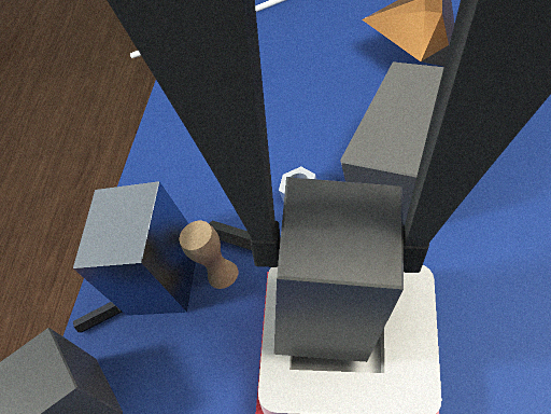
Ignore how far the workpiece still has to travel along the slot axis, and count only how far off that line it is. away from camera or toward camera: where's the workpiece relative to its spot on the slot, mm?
away from camera, 4 mm

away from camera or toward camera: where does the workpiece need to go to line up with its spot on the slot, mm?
toward camera, 4 mm

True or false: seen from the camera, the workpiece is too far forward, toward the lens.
False

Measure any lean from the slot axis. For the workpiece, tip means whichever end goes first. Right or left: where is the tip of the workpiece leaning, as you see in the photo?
left

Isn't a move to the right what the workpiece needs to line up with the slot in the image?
Yes
